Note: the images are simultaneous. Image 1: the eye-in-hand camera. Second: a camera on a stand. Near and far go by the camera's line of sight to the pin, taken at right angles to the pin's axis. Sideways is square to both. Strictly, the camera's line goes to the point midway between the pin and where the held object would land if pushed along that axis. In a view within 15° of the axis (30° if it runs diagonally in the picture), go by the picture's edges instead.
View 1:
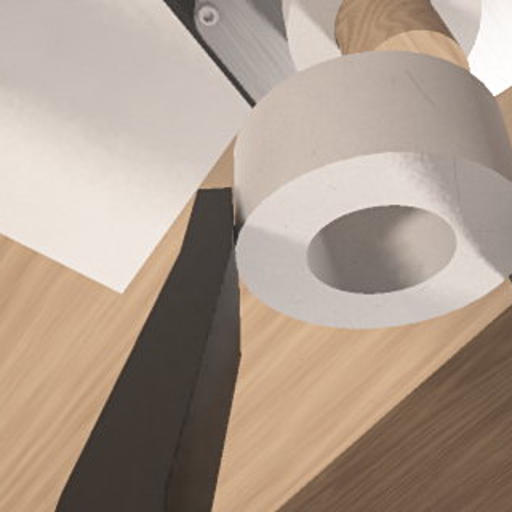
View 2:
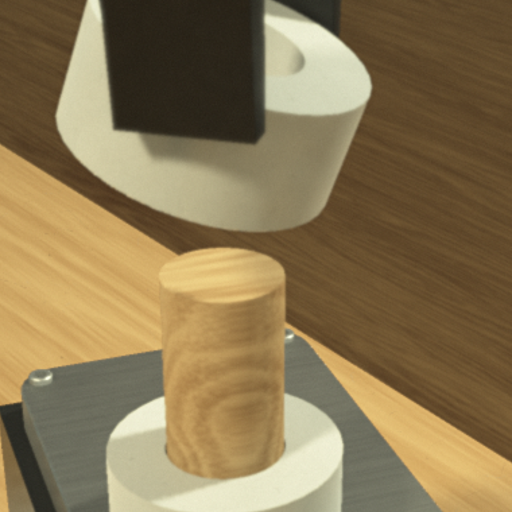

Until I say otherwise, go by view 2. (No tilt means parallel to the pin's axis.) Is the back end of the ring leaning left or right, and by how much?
Right, 18°

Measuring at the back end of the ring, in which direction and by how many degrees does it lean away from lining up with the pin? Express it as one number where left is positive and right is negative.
-18°

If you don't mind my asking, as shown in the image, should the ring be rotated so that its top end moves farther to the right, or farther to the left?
Its top end should move 18° farther to the left.

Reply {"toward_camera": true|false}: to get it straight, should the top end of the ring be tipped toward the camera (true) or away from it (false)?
{"toward_camera": false}

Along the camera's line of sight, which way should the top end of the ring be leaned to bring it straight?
Away from the camera

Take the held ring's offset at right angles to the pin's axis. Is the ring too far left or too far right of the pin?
left

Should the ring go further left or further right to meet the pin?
right

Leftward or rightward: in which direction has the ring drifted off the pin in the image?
Leftward

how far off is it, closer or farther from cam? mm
closer, 13 mm

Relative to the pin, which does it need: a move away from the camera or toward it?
away

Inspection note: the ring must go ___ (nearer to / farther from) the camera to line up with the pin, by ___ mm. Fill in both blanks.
Farther from, 13 mm
